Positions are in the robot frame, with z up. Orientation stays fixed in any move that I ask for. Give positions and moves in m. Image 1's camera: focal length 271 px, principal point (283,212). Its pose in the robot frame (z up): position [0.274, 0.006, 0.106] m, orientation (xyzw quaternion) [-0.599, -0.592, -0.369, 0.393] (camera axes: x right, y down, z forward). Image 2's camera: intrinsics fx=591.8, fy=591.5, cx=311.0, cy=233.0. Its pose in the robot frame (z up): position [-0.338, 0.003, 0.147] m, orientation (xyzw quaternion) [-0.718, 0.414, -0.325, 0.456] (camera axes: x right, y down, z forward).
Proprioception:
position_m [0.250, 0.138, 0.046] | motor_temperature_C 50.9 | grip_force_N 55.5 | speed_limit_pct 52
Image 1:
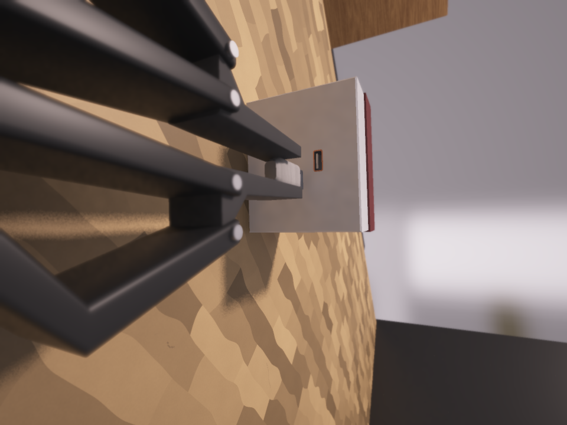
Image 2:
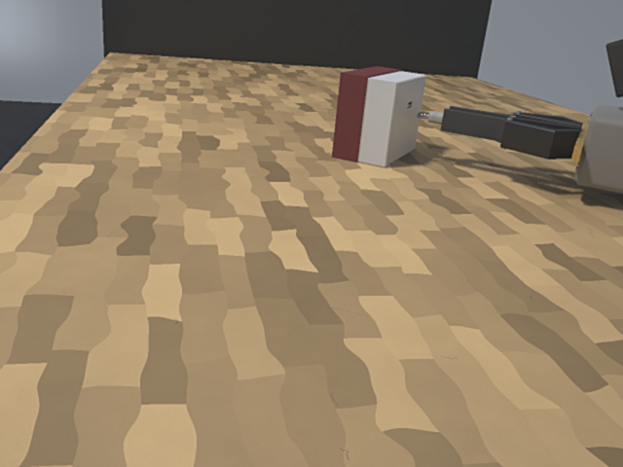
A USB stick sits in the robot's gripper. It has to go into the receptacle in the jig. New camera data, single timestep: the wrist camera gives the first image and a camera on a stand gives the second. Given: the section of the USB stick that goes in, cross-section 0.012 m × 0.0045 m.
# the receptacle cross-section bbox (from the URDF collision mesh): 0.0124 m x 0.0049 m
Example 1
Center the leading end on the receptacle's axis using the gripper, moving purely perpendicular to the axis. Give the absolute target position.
[0.237, 0.138, 0.056]
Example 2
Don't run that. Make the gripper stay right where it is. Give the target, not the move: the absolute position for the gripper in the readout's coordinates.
[0.250, 0.138, 0.046]
